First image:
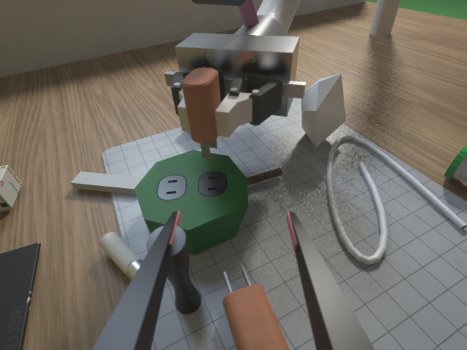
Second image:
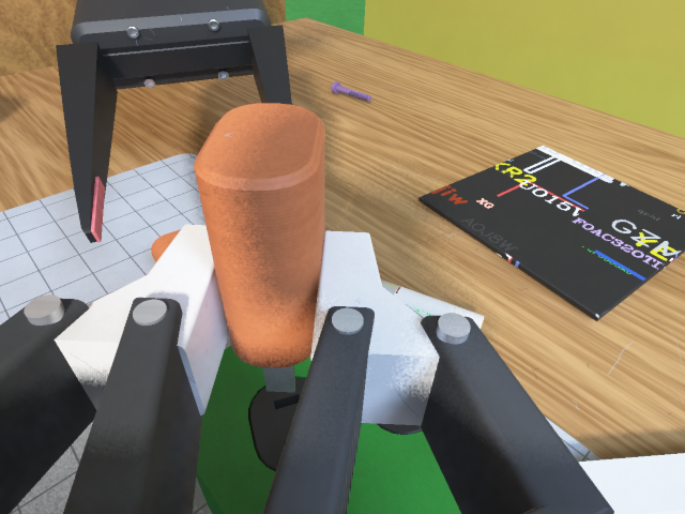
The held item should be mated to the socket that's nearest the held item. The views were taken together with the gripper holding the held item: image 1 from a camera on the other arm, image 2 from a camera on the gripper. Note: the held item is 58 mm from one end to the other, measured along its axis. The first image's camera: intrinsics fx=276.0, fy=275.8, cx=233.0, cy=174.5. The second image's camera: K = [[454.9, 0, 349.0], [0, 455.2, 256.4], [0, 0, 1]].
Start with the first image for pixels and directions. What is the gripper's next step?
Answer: Roll the held item 21.6° counterclockwise, as seen from its rear end. Shift the held item 1.4 mm left and 2.2 mm toward the camera. Then guide it straight in.
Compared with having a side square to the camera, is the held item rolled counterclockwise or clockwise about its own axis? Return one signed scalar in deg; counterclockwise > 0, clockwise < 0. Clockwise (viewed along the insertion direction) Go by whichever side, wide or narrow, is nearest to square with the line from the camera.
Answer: -25.7
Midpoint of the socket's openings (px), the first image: (212, 183)
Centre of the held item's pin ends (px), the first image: (210, 152)
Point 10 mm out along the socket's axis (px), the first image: (211, 174)
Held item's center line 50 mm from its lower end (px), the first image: (201, 88)
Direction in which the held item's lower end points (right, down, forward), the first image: [0.05, 0.74, 0.67]
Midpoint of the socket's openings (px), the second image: (293, 420)
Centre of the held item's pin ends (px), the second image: (285, 366)
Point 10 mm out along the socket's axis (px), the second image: (291, 400)
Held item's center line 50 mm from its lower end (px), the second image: (268, 180)
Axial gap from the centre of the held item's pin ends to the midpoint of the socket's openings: 28.8 mm
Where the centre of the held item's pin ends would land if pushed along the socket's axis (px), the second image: (290, 429)
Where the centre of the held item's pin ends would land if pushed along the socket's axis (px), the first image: (214, 181)
